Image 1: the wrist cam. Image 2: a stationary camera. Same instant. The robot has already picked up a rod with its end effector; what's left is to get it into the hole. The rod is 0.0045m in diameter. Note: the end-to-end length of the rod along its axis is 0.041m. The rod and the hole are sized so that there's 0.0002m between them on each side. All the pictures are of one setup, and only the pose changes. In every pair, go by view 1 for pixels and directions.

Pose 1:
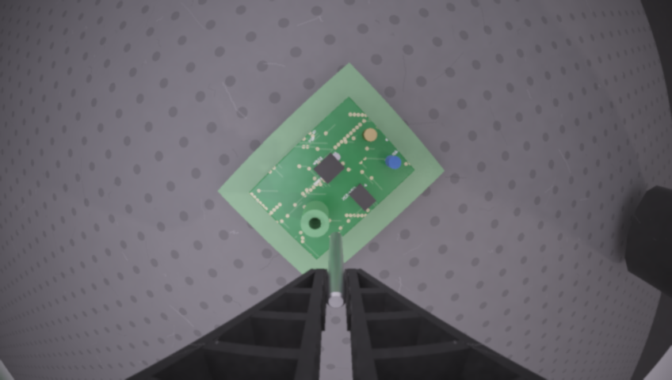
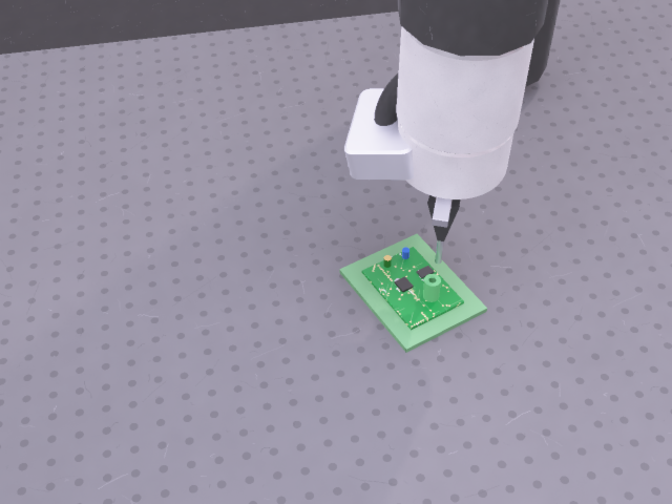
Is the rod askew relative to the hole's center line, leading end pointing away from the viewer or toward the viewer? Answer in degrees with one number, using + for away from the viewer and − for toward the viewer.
-1
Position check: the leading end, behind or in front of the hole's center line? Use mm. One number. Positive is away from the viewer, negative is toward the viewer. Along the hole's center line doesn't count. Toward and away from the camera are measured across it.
2.1
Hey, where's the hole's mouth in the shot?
(314, 223)
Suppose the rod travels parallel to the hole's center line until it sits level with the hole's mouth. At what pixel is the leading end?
(334, 228)
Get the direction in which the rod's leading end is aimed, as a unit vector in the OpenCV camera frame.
[0.00, -0.19, 0.98]
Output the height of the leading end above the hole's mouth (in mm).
10.1

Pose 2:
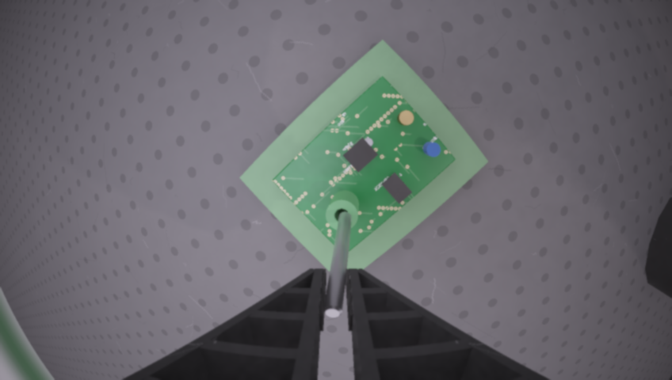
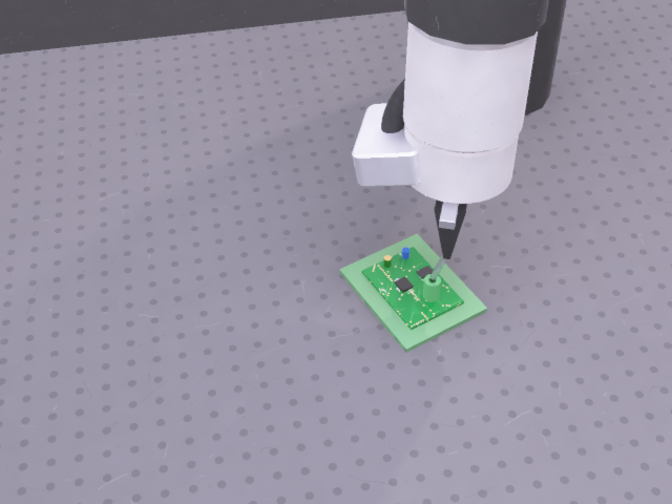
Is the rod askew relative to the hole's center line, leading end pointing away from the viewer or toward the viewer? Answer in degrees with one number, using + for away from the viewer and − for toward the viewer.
-16
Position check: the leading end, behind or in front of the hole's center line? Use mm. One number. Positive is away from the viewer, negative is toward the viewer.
-0.3
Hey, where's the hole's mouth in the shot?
(341, 215)
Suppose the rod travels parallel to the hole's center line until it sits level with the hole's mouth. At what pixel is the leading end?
(345, 215)
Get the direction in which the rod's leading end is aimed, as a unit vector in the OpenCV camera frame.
[0.10, -0.47, 0.88]
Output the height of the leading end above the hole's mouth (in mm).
0.8

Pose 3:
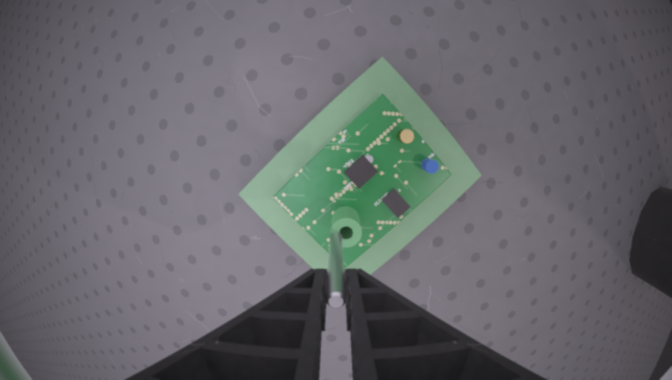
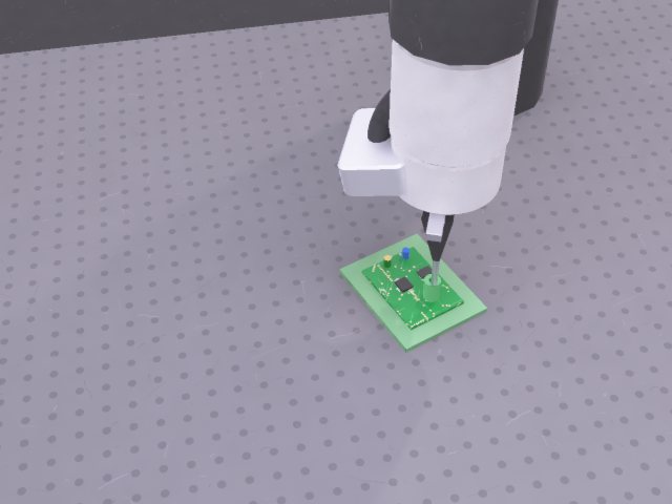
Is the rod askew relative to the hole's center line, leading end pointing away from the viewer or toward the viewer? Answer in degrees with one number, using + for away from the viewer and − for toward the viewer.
0
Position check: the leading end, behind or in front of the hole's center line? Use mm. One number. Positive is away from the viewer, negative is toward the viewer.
1.4
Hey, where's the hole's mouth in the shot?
(346, 233)
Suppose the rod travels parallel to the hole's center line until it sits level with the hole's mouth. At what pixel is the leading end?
(336, 236)
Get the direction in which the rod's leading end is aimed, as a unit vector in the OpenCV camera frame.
[0.00, -0.19, 0.98]
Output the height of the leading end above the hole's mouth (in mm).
0.5

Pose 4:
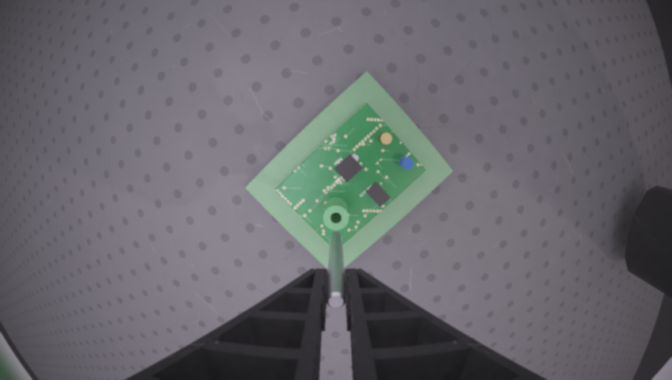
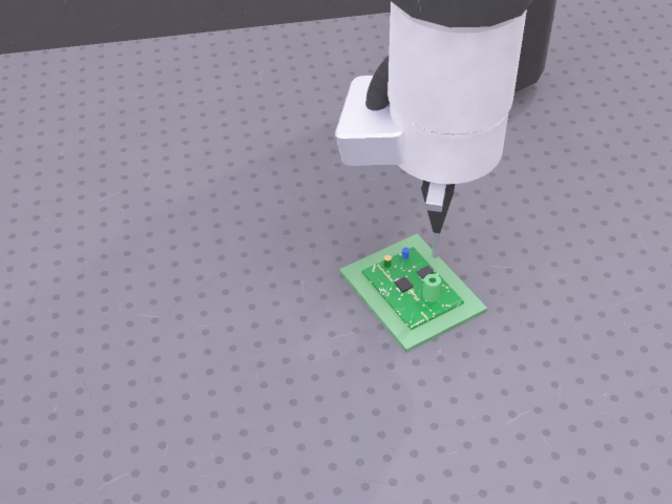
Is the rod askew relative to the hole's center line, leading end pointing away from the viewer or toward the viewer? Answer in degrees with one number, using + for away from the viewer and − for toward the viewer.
0
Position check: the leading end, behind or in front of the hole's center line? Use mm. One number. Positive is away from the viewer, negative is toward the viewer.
0.0
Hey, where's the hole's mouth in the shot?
(335, 218)
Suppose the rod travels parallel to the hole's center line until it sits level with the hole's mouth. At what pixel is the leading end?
(335, 218)
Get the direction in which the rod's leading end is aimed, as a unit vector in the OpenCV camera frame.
[0.00, -0.19, 0.98]
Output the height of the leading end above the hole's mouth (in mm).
23.3

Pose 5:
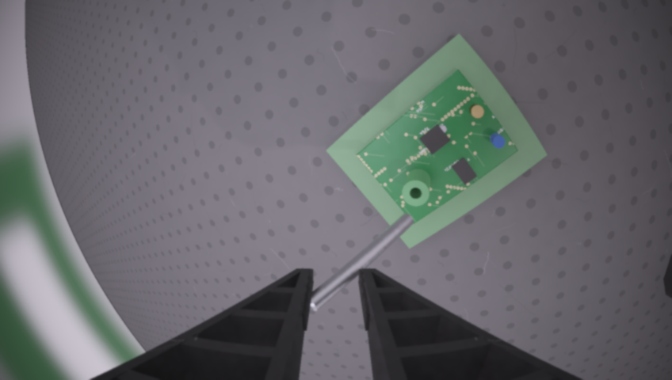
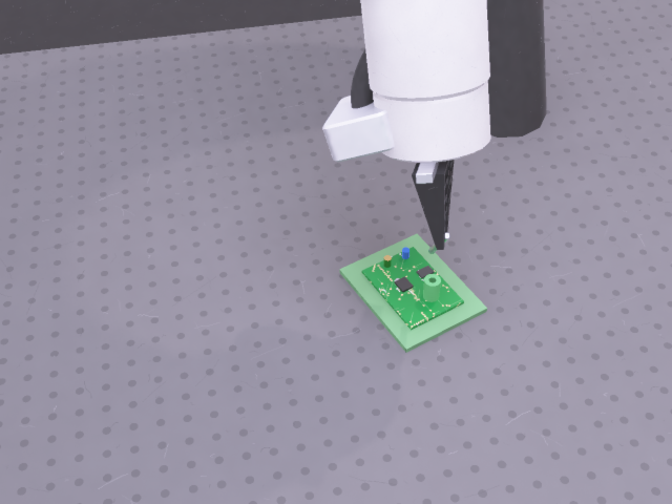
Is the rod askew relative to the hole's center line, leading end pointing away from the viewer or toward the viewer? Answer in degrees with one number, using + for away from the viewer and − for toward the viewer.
-19
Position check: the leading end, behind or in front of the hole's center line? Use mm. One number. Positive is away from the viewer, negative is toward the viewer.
-2.3
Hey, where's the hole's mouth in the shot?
(415, 193)
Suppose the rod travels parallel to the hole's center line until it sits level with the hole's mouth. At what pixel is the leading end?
(416, 188)
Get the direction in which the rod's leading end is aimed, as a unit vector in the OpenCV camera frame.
[0.71, -0.47, 0.52]
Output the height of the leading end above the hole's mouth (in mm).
28.0
